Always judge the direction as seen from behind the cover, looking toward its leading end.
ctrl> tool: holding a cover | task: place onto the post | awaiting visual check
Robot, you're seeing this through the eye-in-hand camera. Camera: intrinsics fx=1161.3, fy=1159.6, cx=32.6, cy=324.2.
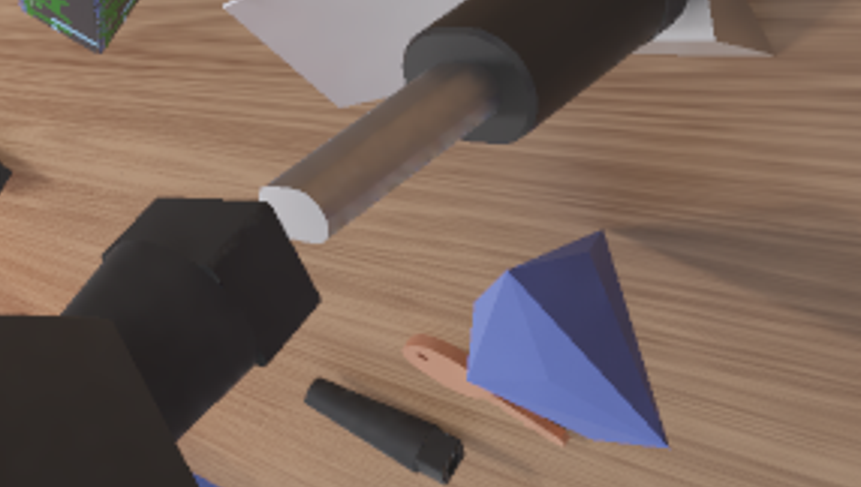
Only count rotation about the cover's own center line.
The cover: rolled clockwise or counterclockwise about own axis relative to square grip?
counterclockwise
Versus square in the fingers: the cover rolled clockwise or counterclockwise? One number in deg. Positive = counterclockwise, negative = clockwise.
33
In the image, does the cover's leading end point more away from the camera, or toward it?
away
